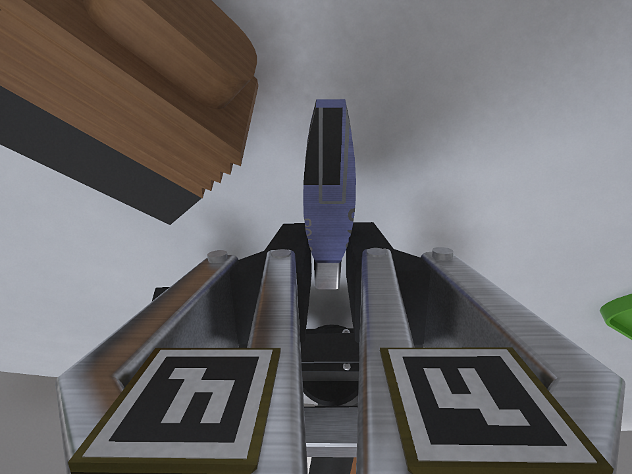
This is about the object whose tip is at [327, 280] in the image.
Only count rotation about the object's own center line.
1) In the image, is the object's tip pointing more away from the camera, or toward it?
Away
